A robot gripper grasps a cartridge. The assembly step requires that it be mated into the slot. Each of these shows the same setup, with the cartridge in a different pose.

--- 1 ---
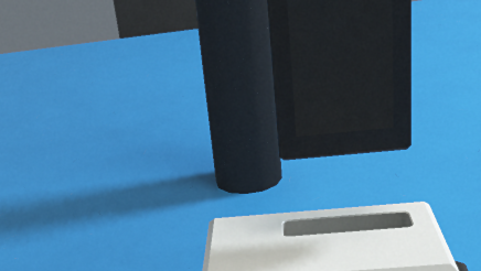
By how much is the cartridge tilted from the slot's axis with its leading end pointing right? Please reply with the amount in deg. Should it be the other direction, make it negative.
0
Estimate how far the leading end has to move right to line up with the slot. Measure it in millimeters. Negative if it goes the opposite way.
-0.1
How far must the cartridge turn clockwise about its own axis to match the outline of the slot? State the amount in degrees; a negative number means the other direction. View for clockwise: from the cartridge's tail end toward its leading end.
0
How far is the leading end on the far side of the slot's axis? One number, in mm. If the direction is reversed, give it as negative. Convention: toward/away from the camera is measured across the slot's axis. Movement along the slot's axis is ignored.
0.1
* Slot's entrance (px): (346, 223)
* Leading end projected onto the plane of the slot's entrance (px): (346, 223)
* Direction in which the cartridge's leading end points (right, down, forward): [0.11, 0.88, 0.47]

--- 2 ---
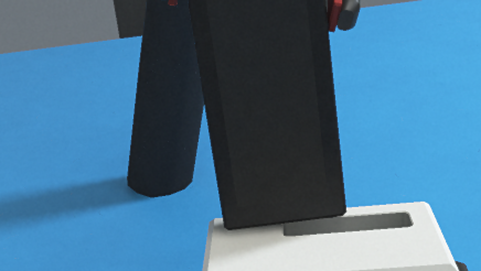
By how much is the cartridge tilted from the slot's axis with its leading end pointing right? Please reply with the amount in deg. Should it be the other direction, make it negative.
3
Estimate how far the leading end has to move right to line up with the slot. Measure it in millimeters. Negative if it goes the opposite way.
12.7
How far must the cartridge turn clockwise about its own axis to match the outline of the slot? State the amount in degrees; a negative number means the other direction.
0
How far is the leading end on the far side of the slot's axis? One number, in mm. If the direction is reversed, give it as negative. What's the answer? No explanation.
2.2
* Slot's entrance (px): (346, 223)
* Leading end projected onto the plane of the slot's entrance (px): (285, 223)
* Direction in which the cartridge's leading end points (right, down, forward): [0.16, 0.91, 0.38]

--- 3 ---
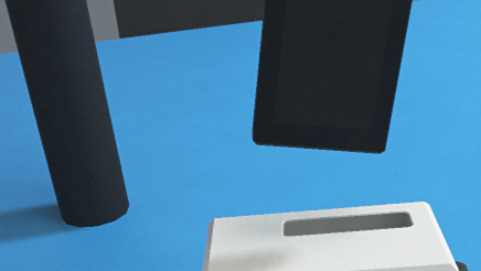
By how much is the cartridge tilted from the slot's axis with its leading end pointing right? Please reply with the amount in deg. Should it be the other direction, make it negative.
-10
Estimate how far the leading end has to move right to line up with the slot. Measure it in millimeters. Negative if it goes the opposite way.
5.1
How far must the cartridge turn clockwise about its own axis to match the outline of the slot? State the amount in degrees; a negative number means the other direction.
2
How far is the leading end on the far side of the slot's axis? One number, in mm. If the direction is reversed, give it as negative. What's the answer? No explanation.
-2.6
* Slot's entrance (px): (346, 223)
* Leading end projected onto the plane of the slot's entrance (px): (321, 230)
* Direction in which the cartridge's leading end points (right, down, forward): [-0.07, 0.87, 0.49]

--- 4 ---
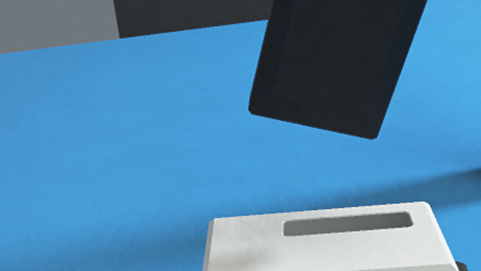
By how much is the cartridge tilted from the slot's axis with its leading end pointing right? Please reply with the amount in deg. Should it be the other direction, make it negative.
-18
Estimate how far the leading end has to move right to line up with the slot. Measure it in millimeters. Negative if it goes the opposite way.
5.9
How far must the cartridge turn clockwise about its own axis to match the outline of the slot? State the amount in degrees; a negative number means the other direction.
-2
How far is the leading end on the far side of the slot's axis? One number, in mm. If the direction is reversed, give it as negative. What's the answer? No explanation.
0.1
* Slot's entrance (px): (346, 223)
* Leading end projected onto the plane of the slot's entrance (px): (317, 224)
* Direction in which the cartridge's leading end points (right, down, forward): [-0.18, 0.74, 0.65]

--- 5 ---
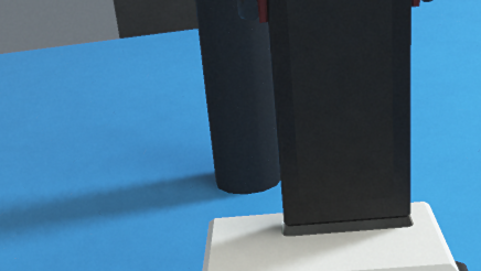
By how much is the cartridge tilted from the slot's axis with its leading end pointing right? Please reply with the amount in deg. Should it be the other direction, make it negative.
0
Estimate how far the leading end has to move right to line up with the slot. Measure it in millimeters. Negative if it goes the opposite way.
0.0
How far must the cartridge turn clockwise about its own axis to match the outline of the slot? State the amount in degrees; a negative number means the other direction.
0
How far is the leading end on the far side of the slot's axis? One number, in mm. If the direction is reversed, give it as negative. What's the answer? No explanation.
0.0
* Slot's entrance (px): (346, 223)
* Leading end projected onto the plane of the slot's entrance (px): (346, 223)
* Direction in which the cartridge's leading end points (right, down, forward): [0.11, 0.88, 0.47]

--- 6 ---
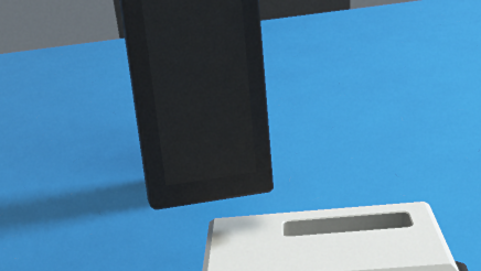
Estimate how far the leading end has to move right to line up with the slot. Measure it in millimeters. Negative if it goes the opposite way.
27.7
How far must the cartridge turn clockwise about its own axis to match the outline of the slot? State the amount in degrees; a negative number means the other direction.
14
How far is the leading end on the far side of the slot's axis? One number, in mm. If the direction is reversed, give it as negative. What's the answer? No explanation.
0.8
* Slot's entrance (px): (346, 223)
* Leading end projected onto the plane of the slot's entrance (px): (215, 233)
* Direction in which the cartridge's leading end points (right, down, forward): [0.10, 0.91, 0.39]
